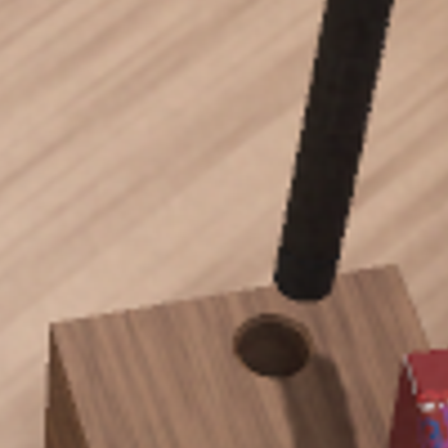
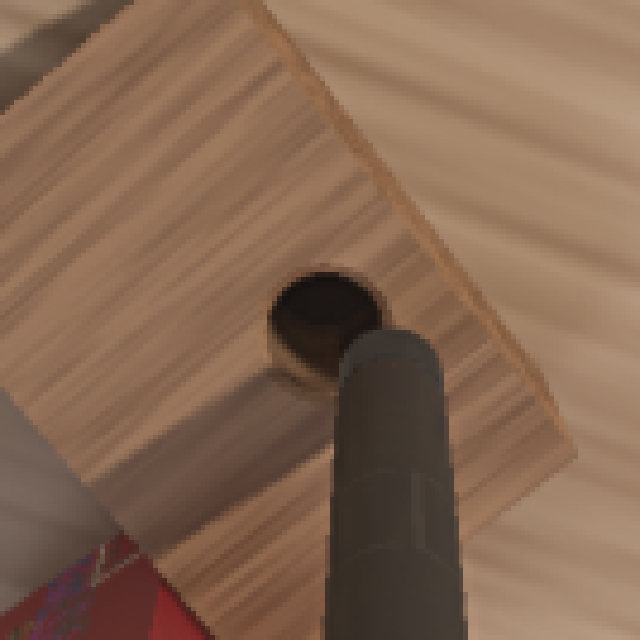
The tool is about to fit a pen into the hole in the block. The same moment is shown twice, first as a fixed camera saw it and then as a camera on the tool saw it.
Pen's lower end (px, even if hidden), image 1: (303, 282)
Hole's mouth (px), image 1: (273, 346)
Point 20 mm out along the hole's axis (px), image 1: (283, 265)
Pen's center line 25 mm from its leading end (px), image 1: (322, 184)
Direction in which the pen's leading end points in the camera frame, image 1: [-0.06, 0.68, 0.73]
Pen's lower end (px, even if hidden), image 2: (390, 377)
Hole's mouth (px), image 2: (325, 334)
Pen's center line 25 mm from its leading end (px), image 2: (392, 458)
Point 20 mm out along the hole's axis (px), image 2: (326, 380)
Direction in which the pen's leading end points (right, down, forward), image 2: [0.00, -0.46, 0.89]
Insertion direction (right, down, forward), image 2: [-0.03, -0.42, 0.91]
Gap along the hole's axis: 10 mm
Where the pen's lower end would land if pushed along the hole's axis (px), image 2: (387, 353)
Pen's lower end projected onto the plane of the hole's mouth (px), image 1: (297, 323)
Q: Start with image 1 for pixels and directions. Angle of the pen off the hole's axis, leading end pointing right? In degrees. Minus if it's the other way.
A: -2
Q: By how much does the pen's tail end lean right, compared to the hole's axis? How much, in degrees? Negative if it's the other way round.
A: 2
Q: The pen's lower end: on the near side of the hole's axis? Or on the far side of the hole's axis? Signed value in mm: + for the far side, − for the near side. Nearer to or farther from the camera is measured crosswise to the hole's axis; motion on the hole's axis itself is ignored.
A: 5
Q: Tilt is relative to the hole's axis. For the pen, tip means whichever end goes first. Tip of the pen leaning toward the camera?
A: No
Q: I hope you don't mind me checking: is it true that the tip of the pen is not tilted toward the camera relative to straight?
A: Yes
